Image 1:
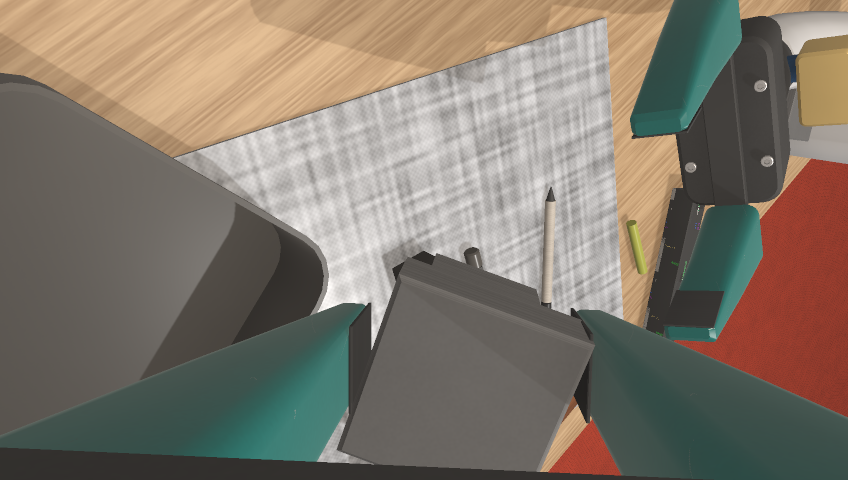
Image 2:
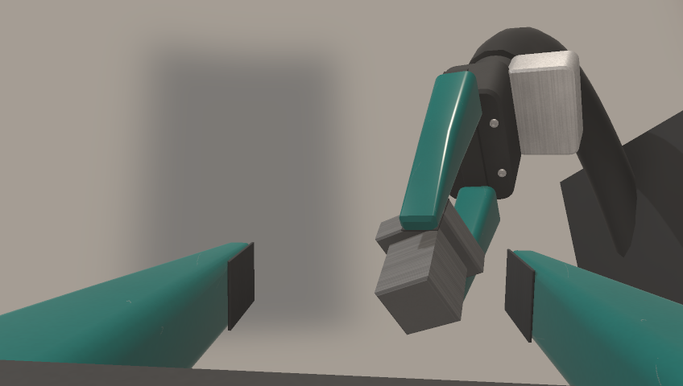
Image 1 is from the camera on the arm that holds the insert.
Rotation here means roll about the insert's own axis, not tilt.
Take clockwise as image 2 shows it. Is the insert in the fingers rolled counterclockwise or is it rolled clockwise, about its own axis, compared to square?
counterclockwise
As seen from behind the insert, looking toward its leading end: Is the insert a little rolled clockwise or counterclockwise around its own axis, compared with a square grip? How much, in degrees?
clockwise, 19 degrees
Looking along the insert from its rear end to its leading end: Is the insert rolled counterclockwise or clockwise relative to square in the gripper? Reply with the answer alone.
clockwise
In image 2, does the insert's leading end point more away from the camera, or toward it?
toward
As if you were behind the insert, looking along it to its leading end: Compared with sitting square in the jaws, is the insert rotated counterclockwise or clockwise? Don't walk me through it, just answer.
clockwise
